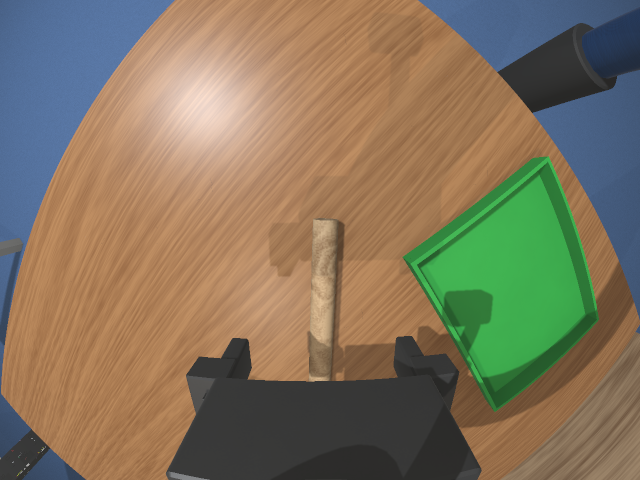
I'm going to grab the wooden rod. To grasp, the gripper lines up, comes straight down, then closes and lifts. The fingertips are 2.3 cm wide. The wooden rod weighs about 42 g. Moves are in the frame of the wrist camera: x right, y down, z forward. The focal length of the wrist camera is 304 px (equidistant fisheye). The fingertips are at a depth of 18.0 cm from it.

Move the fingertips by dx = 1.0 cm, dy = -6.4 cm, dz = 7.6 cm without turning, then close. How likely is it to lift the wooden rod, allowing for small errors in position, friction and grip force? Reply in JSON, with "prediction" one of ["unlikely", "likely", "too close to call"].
{"prediction": "likely"}
